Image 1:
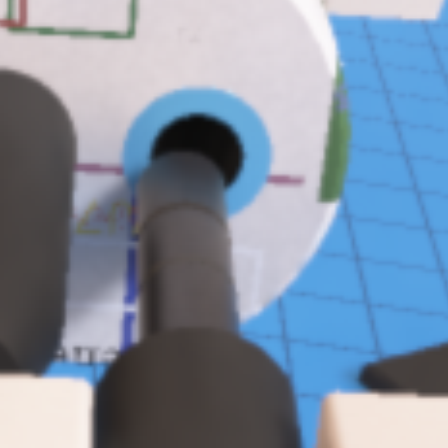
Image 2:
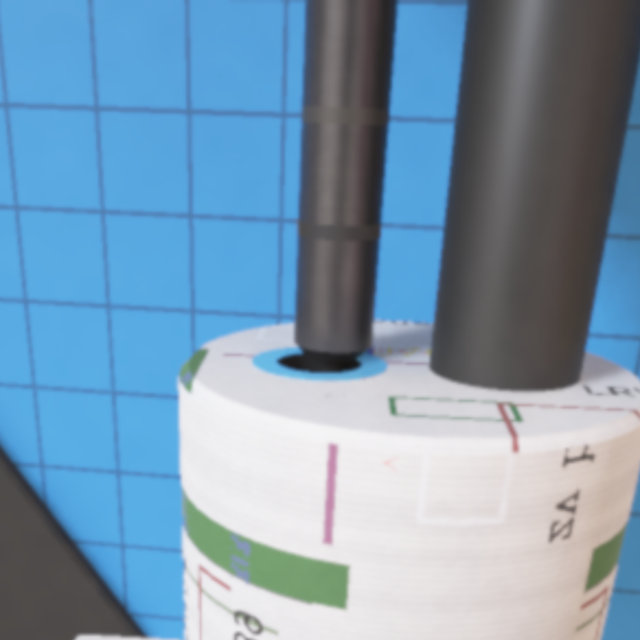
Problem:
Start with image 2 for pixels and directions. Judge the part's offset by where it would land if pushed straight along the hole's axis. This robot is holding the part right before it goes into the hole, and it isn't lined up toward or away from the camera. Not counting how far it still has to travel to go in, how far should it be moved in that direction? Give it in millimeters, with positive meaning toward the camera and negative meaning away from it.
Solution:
+2.3 mm
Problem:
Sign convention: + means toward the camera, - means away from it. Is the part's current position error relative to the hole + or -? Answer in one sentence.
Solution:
The error is -.
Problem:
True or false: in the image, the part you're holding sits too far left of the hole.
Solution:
False
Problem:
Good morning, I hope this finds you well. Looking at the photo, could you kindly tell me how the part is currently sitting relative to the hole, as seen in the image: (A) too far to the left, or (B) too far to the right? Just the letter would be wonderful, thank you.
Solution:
B
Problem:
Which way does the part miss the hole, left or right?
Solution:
right
